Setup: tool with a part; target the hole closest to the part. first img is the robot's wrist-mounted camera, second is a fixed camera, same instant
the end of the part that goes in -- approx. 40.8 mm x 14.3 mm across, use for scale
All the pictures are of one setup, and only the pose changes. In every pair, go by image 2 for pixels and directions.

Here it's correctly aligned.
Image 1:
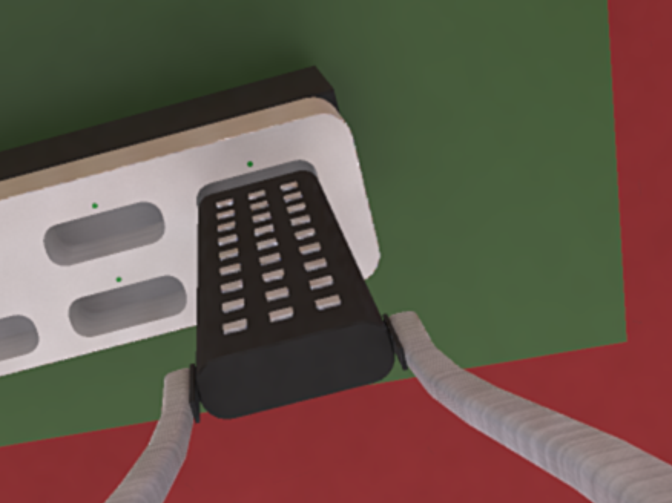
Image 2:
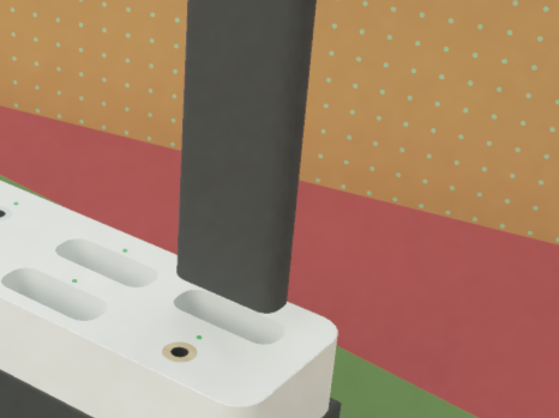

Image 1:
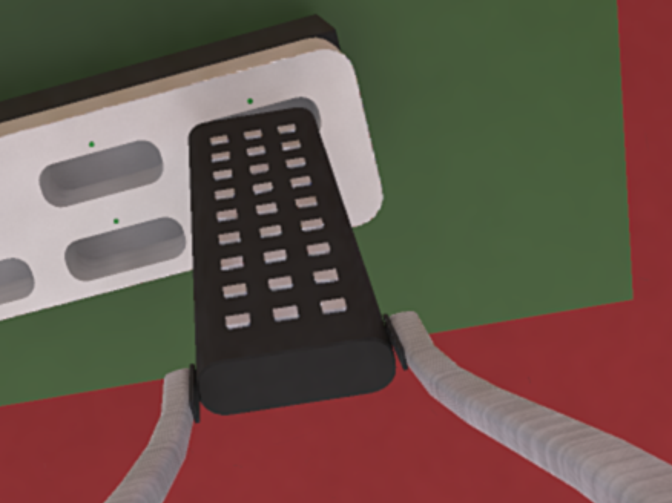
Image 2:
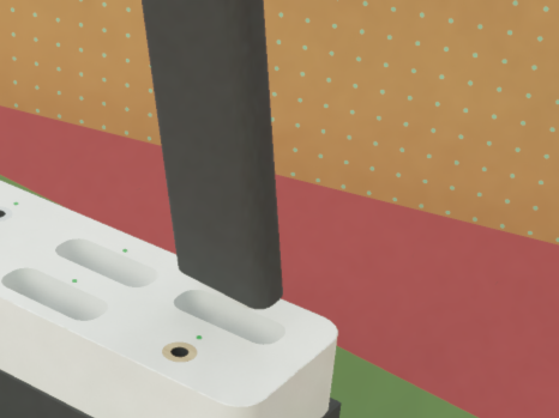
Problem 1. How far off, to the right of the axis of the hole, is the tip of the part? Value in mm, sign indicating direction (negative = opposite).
-1
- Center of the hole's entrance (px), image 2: (228, 316)
